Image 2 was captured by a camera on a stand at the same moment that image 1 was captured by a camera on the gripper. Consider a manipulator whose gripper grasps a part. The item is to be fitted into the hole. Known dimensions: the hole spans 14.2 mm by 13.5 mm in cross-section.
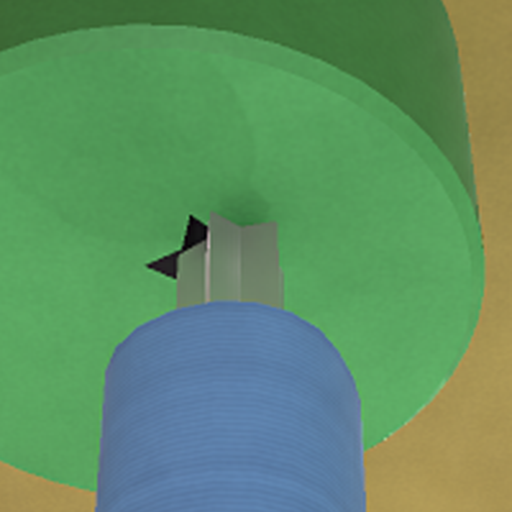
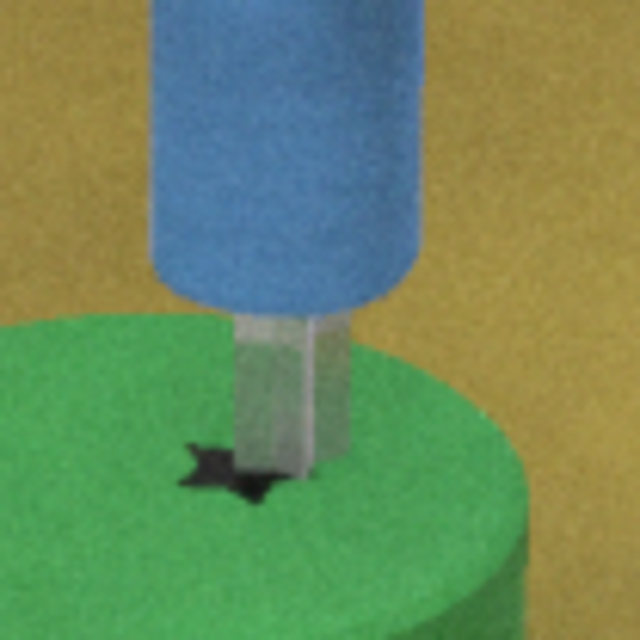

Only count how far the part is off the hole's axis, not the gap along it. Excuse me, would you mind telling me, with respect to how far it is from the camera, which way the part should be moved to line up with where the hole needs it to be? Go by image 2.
Nearer the camera

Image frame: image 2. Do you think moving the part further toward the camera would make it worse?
No

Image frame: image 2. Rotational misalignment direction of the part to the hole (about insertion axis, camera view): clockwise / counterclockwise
counterclockwise

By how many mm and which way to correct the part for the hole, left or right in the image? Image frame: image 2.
4.0 mm left
